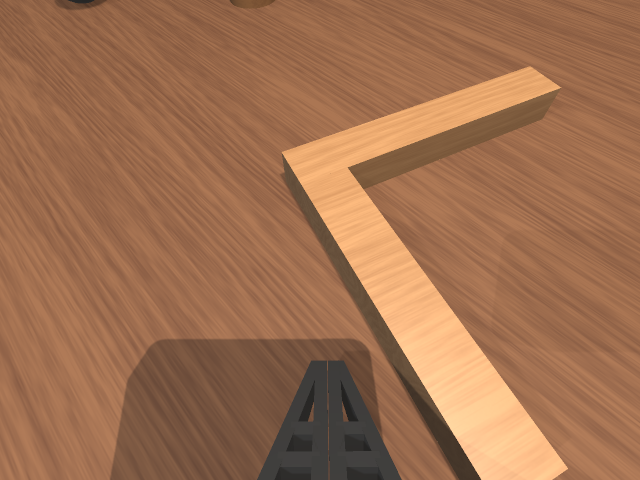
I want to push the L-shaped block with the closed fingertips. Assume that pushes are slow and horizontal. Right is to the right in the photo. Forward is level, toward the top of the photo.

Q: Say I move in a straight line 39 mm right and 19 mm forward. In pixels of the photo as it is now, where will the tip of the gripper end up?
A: (447, 303)

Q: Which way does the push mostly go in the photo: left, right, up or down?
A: right

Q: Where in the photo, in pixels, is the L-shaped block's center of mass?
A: (415, 198)

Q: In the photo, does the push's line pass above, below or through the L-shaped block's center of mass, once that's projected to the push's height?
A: Below it

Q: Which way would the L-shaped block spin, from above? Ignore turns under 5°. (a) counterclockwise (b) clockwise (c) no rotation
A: a

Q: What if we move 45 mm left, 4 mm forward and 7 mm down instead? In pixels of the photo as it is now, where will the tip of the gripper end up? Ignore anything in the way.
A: (188, 358)

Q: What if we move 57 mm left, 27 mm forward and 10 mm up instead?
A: (146, 271)

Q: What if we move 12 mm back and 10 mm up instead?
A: (327, 402)
